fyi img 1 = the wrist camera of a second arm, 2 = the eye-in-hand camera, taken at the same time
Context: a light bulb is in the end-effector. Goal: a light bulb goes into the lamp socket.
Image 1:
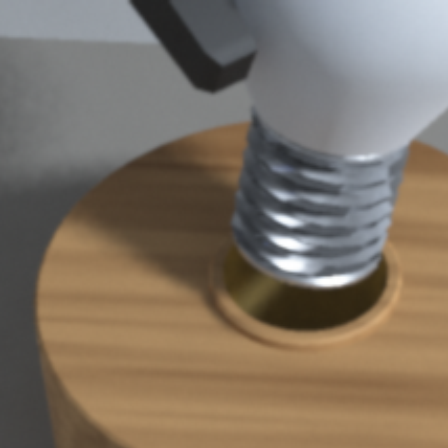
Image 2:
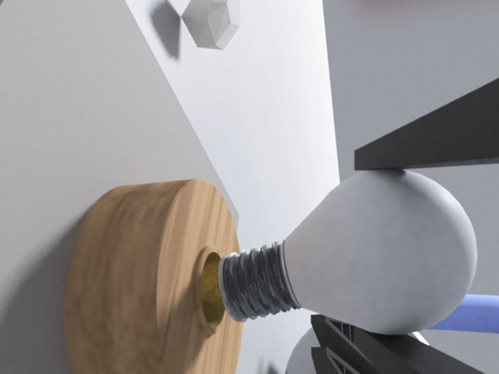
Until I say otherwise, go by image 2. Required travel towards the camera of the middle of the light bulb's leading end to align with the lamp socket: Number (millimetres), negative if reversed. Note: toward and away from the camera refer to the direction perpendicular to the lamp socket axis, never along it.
0.0
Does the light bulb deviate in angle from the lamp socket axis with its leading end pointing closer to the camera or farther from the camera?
farther
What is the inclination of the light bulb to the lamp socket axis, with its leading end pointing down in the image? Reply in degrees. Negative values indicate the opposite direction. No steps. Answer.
11.4
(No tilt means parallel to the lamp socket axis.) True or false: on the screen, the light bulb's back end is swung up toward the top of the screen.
True
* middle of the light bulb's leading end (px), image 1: [305, 243]
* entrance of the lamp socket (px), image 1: [305, 271]
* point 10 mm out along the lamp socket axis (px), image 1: [306, 202]
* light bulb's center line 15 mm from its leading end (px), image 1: [331, 124]
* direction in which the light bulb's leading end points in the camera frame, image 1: [-0.16, 0.67, 0.72]
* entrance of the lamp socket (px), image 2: [214, 289]
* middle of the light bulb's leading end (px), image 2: [231, 288]
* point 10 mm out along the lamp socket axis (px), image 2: [253, 288]
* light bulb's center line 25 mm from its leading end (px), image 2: [329, 264]
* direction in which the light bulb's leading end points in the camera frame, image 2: [-0.92, 0.28, 0.28]
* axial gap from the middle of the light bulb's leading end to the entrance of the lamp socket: 4.2 mm
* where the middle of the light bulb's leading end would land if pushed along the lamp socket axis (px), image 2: [214, 289]
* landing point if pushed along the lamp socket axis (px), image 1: [305, 271]
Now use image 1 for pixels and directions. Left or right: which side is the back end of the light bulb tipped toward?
Right
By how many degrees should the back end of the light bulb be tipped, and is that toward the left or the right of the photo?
9.5°, toward the left.
